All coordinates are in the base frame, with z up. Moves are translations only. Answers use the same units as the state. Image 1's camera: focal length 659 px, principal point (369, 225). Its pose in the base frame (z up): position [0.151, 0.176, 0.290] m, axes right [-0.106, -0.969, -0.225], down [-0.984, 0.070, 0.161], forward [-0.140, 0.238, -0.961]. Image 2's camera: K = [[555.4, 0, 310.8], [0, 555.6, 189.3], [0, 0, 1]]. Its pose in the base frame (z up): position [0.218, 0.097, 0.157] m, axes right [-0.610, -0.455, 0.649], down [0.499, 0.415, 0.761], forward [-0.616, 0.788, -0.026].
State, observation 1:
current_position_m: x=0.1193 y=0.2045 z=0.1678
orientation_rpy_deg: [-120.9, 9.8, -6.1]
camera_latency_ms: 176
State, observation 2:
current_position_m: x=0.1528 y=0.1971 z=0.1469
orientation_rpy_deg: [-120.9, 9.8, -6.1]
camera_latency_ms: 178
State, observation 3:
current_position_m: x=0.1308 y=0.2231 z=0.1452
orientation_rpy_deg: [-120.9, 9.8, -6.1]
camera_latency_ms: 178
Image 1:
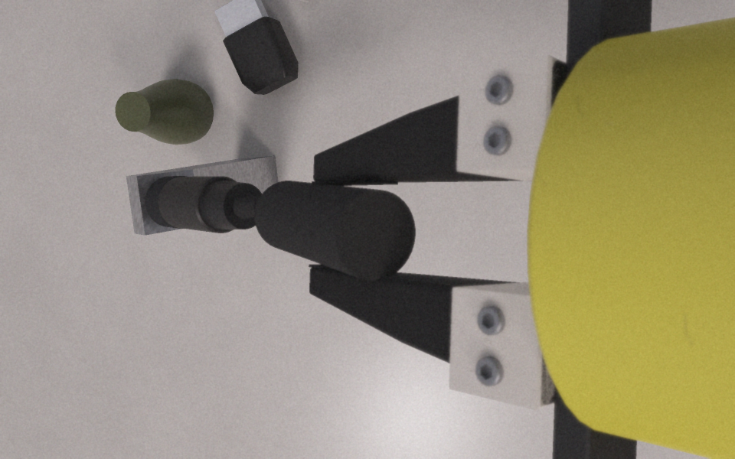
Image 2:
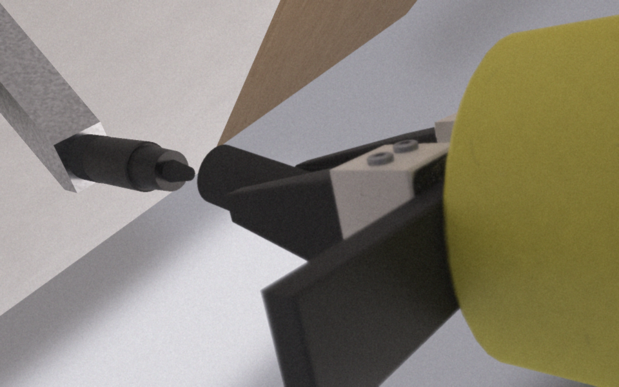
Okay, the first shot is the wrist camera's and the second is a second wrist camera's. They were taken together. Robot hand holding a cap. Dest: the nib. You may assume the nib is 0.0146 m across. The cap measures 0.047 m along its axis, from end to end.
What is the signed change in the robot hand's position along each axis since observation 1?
x=0.0115 y=0.0186 z=-0.0226
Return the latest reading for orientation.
[-120.9, 9.8, -6.1]
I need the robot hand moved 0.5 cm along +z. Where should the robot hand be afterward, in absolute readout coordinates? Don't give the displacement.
x=0.1308 y=0.2231 z=0.1502
